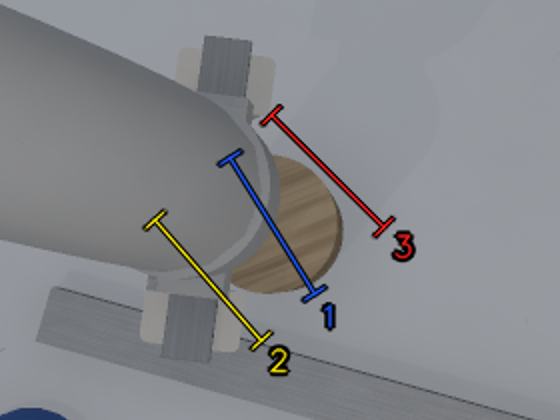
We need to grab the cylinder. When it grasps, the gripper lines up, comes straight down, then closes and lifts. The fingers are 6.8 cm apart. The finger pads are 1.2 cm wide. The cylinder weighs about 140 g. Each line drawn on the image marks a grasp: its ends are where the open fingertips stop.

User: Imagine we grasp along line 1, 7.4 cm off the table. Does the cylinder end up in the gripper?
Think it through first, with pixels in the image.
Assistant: Open fingertips: (230, 158) and (314, 293)
Way in: clear.
The fingers overlap it by 1.4 cm from their tips.
Width at the pads: 5.7 cm
Once gripped, the pads press on it head-on.
Weight: about 140 g
Center of mass: (275, 227), 0.1 cm horizontally from the middle of where it's gripped
The pads can hold that.
Answer: Yes.
